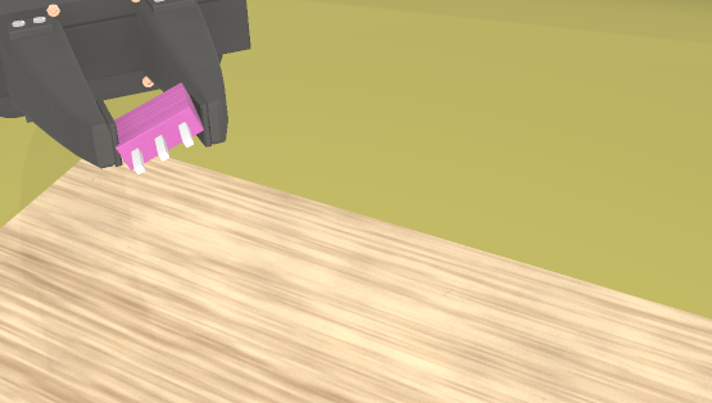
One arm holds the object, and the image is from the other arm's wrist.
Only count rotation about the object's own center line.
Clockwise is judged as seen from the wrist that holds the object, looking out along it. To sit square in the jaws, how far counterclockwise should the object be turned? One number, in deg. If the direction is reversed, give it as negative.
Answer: 23
